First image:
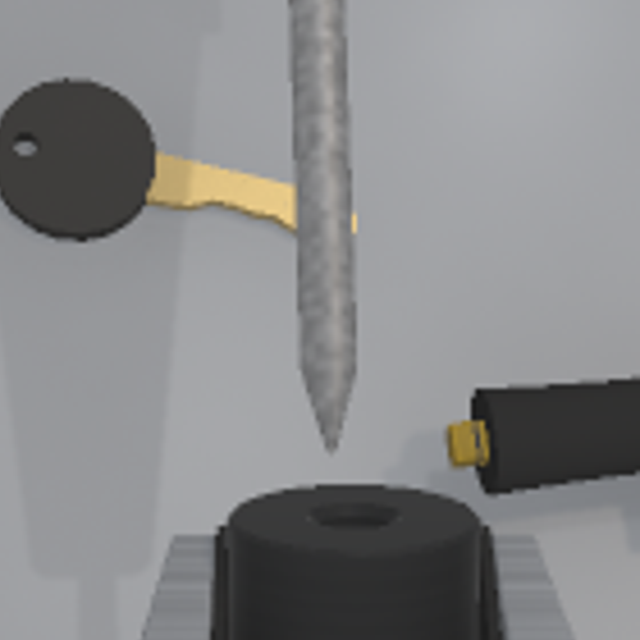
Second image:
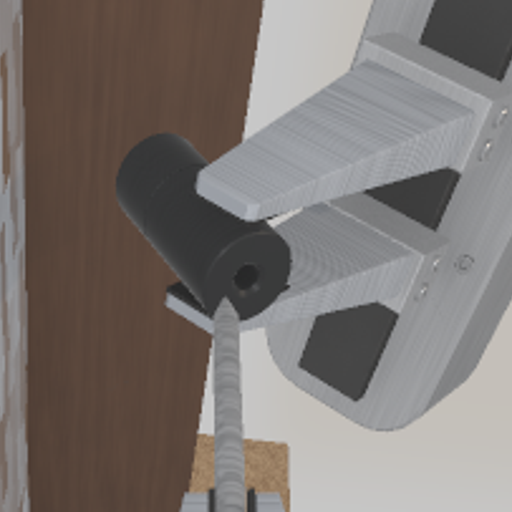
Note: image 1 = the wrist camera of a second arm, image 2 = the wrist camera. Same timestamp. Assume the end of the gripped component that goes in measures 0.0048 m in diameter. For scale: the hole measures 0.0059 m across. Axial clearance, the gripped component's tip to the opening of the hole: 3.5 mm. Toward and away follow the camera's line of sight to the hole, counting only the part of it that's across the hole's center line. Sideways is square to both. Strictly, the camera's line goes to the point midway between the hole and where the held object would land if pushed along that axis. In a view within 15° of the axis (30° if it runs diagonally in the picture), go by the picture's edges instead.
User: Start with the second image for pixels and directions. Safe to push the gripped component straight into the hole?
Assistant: No. Tilt the gripped component's rear end 19° right and 21° farther from the camera, pivoting on its tip. Shift the gripped component 6 mm right and 4 mm farther from the camera. Then push it straight in.
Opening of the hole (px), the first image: [354, 515]
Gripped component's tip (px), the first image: [331, 452]
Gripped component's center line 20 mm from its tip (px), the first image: [324, 222]
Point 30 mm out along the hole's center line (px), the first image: [357, 127]
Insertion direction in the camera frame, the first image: [0.00, 0.94, 0.33]
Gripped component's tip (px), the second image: [225, 298]
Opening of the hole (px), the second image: [248, 279]
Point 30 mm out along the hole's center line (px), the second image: [327, 367]
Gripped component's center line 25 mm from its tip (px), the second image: [227, 372]
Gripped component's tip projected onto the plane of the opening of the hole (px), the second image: [217, 288]
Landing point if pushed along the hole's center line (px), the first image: [331, 492]
